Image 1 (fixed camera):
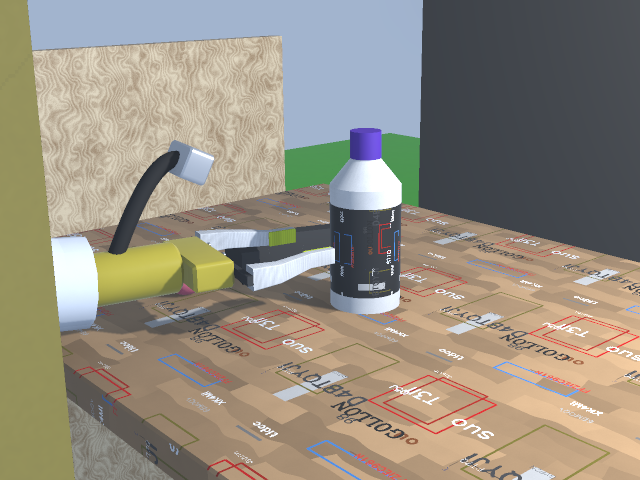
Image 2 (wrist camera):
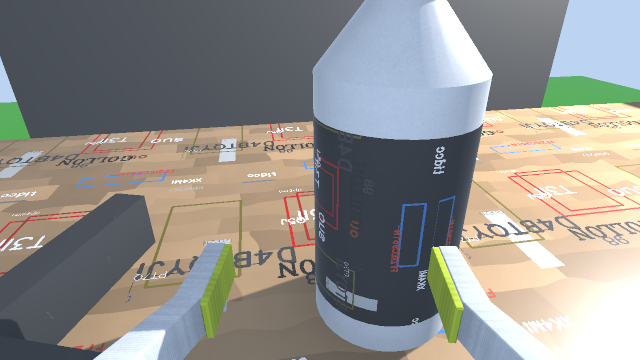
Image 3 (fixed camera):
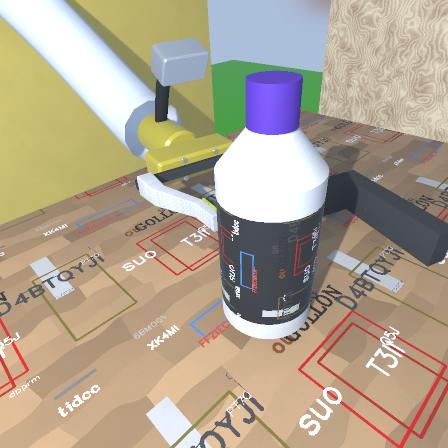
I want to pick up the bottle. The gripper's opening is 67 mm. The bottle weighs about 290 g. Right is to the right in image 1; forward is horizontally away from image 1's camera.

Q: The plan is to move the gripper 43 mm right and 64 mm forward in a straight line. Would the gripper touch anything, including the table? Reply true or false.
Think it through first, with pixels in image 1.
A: Path of the gripper's tip: (312, 244) to (357, 225)
Height above the table: 56 mm to 56 mm
After 12 mm, a finger hits the bottle at (337, 243).
Answer: true
